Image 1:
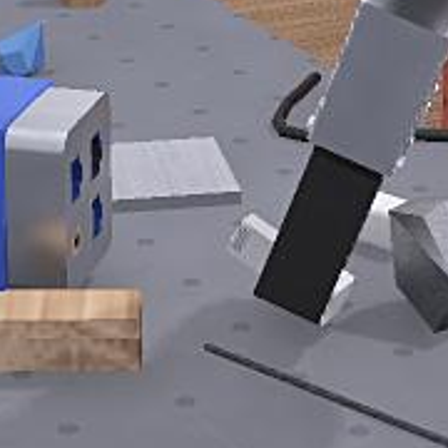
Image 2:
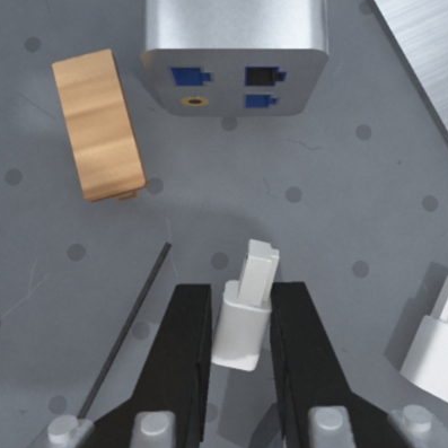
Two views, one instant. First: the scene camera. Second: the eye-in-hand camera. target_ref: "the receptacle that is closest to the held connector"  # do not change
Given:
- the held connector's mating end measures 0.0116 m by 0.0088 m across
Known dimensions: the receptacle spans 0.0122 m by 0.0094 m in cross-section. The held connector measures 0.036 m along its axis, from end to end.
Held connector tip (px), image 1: (239, 231)
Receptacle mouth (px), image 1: (96, 216)
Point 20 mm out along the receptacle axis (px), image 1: (160, 223)
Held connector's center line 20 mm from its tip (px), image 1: (294, 271)
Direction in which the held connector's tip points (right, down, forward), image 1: [-0.79, -0.53, 0.32]
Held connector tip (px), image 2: (260, 249)
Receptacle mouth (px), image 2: (257, 101)
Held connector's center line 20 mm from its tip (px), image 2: (245, 308)
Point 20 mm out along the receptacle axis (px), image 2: (258, 166)
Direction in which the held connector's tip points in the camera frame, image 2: [0.23, -0.93, -0.28]
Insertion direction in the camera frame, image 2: [-0.02, -0.99, 0.15]
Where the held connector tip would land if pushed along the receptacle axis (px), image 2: (257, 101)
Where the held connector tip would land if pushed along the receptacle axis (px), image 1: (96, 216)

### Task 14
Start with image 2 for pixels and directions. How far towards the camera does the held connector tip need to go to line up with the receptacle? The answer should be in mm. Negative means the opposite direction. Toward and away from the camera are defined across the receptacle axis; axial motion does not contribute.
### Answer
0.1

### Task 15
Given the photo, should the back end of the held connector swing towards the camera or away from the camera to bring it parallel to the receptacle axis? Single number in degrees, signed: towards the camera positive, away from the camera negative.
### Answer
25.3

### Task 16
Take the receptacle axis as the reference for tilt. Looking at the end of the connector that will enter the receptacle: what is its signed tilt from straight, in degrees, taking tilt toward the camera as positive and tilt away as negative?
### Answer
25.3°

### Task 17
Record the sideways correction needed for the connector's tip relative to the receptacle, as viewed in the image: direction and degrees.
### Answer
Left, 14.3°

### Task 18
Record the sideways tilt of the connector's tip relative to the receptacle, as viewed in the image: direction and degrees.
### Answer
Right, 14.3°

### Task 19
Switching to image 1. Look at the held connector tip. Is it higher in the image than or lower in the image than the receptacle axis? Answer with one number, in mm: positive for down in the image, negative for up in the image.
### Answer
0.1
